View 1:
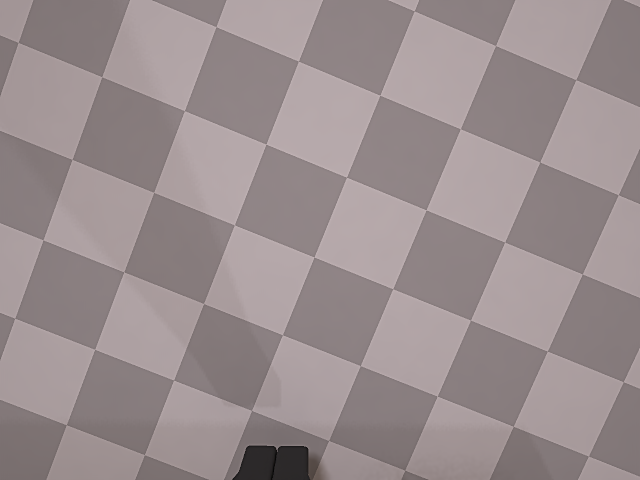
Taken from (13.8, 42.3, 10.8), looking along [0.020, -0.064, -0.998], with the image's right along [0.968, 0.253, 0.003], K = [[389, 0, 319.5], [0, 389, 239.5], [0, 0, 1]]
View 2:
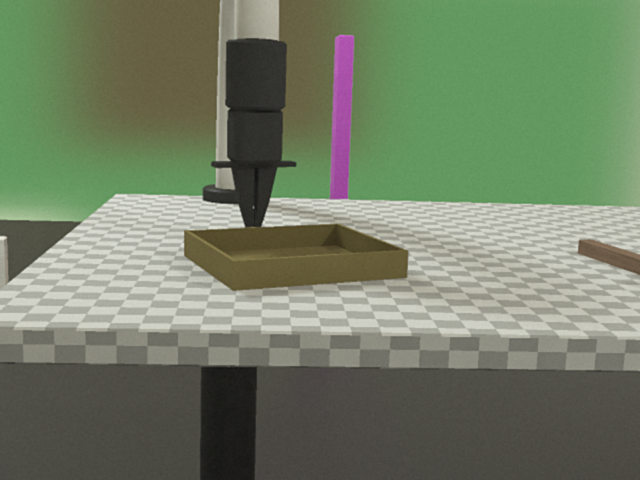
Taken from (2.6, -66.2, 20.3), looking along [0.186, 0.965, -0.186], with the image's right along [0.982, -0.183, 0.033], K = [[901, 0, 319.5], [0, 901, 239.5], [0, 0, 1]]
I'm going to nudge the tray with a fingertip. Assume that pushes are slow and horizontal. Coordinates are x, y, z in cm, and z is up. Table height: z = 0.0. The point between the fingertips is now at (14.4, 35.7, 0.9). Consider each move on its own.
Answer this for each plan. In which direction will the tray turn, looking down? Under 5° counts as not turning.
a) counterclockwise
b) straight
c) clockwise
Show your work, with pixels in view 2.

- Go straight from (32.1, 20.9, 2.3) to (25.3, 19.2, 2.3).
Center of mass: (291, 259)
Path: (439, 251) to (380, 254)
Looking along the push, its line passes 7.0 cm left of the center of mass.
Pushing on the left turns it clockwise.
Answer: c

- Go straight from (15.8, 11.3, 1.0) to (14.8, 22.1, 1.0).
Center of mass: (291, 259)
Path: (298, 288) to (272, 262)
Looking along the push, its line passes 2.6 cm left of the center of mass.
Pushing on the left turns it clockwise.
Answer: c

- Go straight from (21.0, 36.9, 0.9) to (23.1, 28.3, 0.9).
Center of mass: (291, 259)
Path: (307, 236) to (339, 250)
Looking along the push, its line passes 6.7 cm left of the center of mass.
Pushing on the left turns it clockwise.
Answer: c

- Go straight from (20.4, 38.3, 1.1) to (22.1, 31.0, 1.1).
Center of mass: (291, 259)
Path: (300, 232) to (326, 243)
Looking along the push, its line passes 6.4 cm left of the center of mass.
Pushing on the left turns it clockwise.
Answer: c

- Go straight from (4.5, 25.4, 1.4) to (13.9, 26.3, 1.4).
Center of mass: (291, 259)
Path: (167, 252) to (257, 250)
Looking along the push, its line passes 2.1 cm left of the center of mass.
Pushing on the left turns it clockwise.
Answer: c

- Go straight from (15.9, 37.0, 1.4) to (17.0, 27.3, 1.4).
Center of mass: (291, 259)
Path: (264, 231) to (285, 247)
Looking along the push, its line passes 0.1 cm left of the center of mass.
That leaves almost no lever to turn it.
Answer: b
